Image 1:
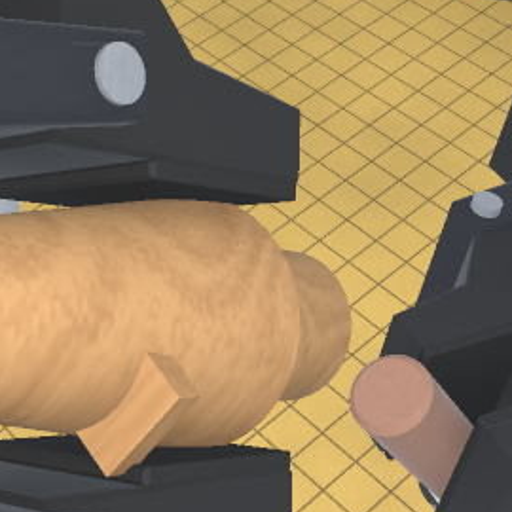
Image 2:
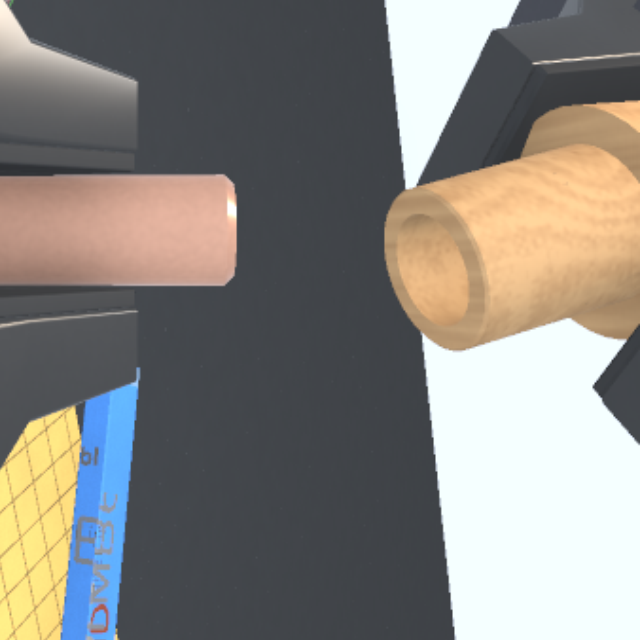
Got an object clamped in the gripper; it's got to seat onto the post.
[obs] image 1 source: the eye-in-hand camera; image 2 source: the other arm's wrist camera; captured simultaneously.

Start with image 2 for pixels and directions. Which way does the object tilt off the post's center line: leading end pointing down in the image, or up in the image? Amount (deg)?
Down, 15°
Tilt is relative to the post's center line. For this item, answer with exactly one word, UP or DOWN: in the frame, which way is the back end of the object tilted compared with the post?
UP
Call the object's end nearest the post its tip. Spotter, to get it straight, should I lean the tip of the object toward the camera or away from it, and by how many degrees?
Away from the camera, 18°
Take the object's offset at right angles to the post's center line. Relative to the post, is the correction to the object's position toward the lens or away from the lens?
Toward the lens
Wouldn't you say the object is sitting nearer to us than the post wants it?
No
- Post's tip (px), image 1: (388, 392)
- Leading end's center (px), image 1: (285, 325)
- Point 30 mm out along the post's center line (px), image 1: (288, 288)
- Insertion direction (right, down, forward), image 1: [0.46, 0.41, 0.79]
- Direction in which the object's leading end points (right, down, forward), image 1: [0.56, 0.02, 0.83]
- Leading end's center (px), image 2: (431, 270)
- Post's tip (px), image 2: (232, 230)
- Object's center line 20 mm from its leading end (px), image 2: (601, 220)
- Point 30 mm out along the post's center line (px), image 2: (557, 230)
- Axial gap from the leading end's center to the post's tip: 19.5 mm
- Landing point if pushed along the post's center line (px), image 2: (229, 269)
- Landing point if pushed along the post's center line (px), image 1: (348, 387)
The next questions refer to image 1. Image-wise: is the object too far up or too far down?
Too far up
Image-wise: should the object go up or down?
Down
